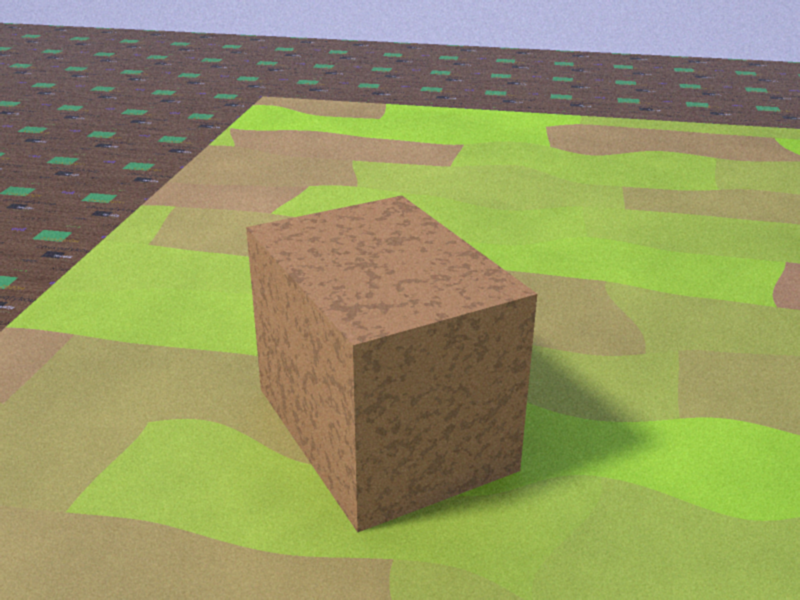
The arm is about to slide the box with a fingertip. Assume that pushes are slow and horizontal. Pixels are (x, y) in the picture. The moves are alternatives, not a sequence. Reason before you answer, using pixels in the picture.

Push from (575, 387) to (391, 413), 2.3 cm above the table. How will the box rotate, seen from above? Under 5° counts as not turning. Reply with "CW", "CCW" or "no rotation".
Center of mass: (381, 347)
Looking along the push, its line passes 2.3 cm left of the center of mass.
Pushing on the left turns it clockwise.
Answer: CW

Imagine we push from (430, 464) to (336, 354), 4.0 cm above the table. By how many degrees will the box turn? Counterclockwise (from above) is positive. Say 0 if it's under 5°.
Center of mass: (381, 347)
Looking along the push, its line passes 1.9 cm left of the center of mass.
Pushing on the left turns it clockwise.
Answer: -21

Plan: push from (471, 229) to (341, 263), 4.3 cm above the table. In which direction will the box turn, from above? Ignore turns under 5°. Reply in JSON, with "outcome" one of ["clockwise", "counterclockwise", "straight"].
Center of mass: (381, 347)
Looking along the push, its line passes 3.2 cm right of the center of mass.
Pushing on the right turns it counterclockwise.
Answer: {"outcome": "counterclockwise"}

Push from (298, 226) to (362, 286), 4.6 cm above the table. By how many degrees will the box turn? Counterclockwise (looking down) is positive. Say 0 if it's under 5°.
Center of mass: (381, 347)
Looking along the push, its line passes 0.1 cm right of the center of mass.
That leaves almost no lever to turn it.
Answer: 0

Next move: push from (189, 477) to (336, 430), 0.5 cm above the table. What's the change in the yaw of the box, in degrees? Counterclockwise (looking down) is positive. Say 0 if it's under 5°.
Center of mass: (381, 347)
The line of the push goes through the center of mass.
That leaves almost no lever to turn it.
Answer: 0

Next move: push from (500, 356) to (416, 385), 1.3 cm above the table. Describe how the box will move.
Center of mass: (381, 347)
Looking along the push, its line passes 0.1 cm left of the center of mass.
That leaves almost no lever to turn it.
Answer: It slides along with almost no turn.
